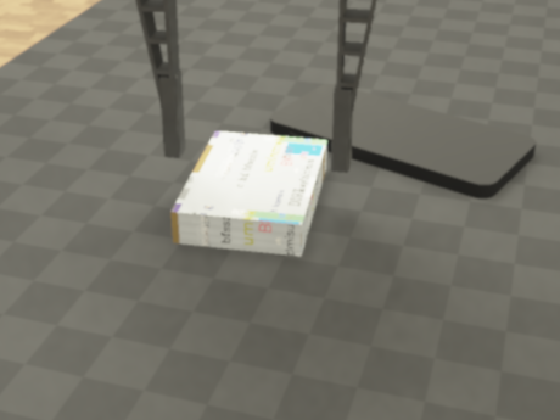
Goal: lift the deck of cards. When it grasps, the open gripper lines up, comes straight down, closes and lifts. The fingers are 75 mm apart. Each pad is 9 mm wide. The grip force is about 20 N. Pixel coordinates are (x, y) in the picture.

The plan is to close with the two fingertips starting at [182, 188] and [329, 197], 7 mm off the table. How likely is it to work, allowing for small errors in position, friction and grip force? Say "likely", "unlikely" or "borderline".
likely
